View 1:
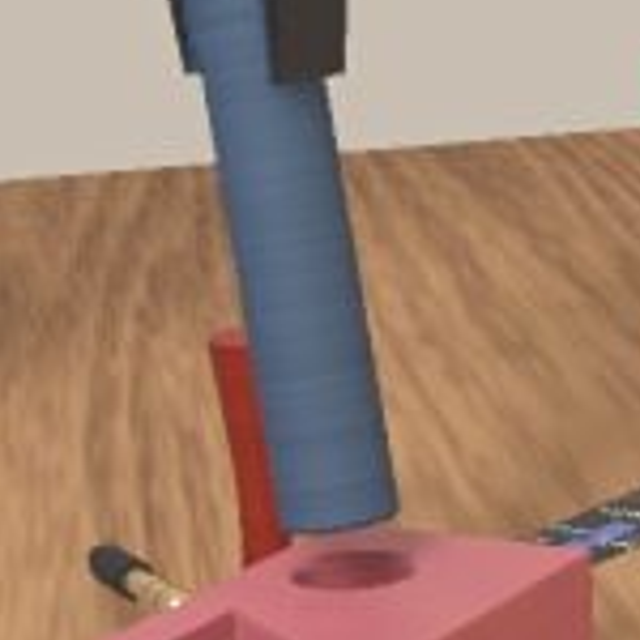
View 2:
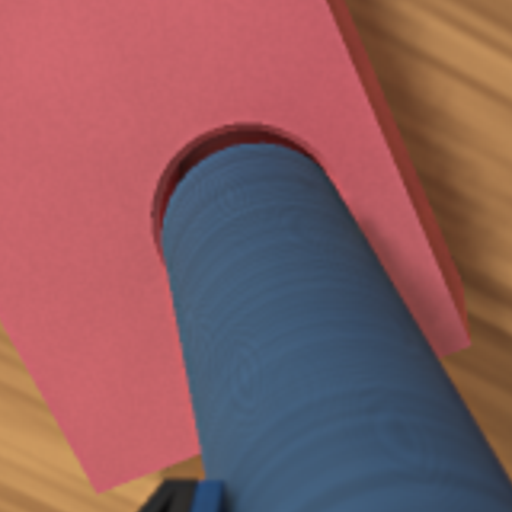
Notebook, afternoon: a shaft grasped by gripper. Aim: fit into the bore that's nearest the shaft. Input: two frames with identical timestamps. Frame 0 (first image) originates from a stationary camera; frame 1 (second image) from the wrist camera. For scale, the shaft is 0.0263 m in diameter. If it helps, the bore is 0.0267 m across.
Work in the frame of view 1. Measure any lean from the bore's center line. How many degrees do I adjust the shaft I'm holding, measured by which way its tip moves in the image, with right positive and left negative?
-6°
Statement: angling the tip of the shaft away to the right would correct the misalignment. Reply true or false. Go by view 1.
false
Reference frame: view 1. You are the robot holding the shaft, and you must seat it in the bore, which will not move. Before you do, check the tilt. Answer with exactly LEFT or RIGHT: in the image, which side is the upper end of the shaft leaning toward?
LEFT
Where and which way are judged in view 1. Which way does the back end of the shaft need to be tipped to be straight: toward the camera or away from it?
The back end needs to be tipped toward the camera.
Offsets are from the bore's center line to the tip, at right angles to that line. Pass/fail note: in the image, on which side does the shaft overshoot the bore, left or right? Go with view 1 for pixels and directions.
Left
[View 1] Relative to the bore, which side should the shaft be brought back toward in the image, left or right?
Right
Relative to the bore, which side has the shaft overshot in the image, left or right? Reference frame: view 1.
Left
